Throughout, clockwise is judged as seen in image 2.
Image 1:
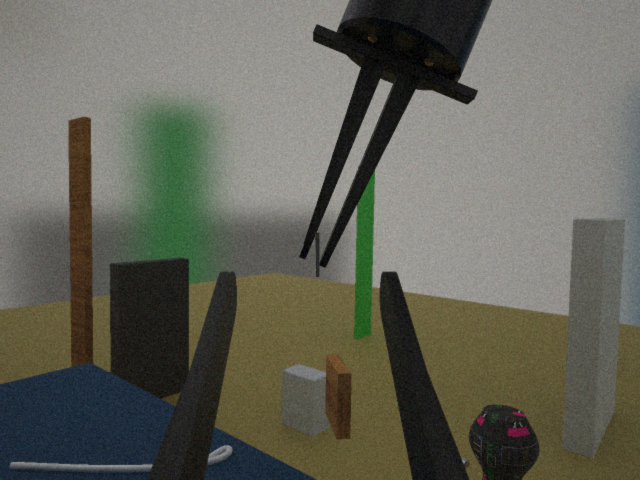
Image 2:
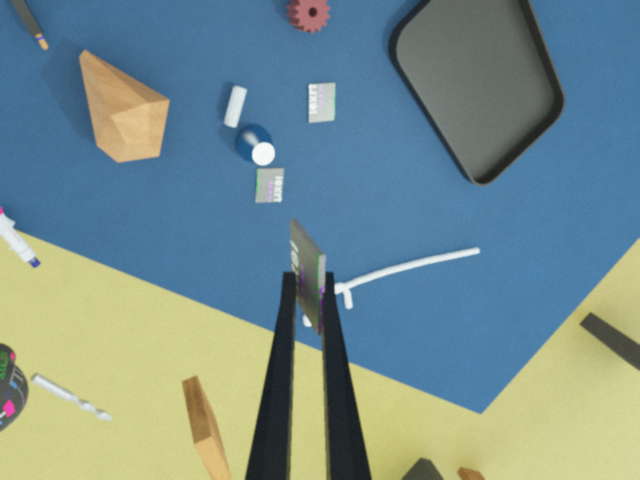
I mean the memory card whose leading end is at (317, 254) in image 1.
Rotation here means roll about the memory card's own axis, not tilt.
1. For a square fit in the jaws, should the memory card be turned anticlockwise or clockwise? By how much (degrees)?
clockwise, 23 degrees
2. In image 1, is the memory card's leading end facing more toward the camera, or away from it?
toward
